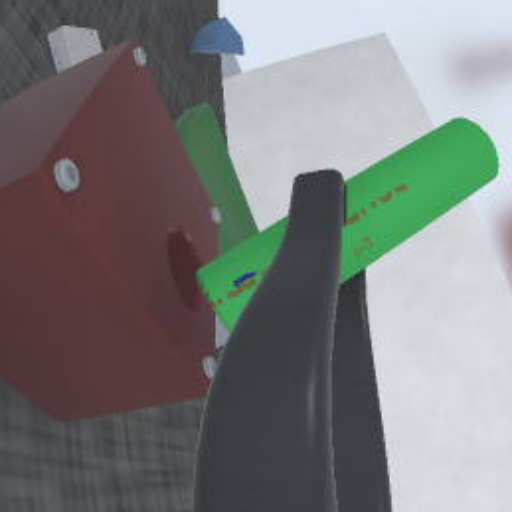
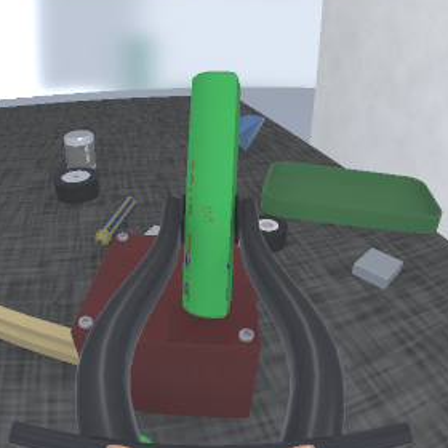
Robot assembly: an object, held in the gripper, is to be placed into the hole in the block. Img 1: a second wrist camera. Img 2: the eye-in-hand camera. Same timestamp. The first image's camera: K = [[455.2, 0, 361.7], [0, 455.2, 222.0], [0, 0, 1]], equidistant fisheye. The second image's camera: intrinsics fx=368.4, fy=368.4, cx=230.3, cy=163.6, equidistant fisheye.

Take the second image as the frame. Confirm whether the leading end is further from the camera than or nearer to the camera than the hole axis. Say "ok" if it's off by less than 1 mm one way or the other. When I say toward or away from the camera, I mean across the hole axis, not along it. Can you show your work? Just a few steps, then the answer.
The second image: leading end at (212, 308), hole at (212, 294)
The first image: leading end at (217, 312), hole at (188, 269)
Let g be the gap along the axis, d the offset away from the second image's camera, and s the offset to the right in the second image
s ≈ -0.2 mm
In the second image it looks -5.6 mm out along the axis: 0.74 g + 0.67 d = -5.6
In the first image it looks 12.6 mm across the axis (down is positive): -0.67 d + 0.74 s = 12.6
Solving: g = 9.7 mm, d = -19.0 mm
Answer: nearer
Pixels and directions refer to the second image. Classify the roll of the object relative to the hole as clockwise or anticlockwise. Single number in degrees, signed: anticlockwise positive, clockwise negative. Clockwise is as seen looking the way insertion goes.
-7
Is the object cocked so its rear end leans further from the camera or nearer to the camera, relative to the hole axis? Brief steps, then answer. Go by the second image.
If it were straight, the object would be seen about 46° from end-on
It's seen about 70° from end-on
Its rear end leans 70 - 46 = 24° further from the camera, so its leading end points nearer to the camera
Answer: further
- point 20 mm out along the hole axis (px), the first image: (251, 251)
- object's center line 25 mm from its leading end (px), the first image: (296, 261)
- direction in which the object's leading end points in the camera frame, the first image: [-0.80, 0.51, -0.33]
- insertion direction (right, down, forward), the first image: [-0.96, 0.28, -0.03]
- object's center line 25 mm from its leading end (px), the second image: (214, 248)
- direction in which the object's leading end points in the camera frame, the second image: [-0.05, 1.00, -0.04]
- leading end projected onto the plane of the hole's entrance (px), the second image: (211, 324)
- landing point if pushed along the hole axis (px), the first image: (184, 320)
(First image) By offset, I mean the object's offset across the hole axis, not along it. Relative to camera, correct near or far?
Far
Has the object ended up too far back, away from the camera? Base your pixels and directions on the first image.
No
